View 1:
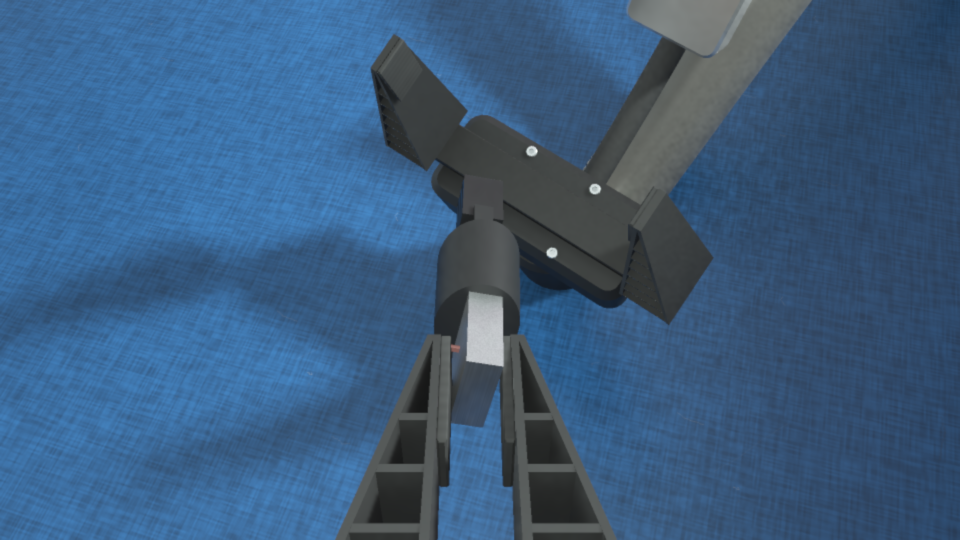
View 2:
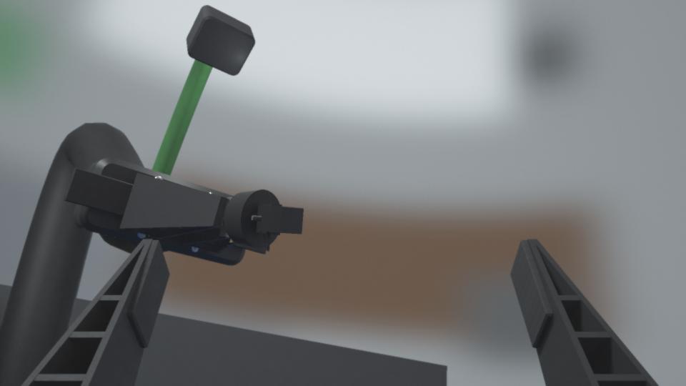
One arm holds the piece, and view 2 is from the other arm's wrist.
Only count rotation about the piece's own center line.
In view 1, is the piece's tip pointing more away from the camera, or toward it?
Away

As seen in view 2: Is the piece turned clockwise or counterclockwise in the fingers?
Counterclockwise
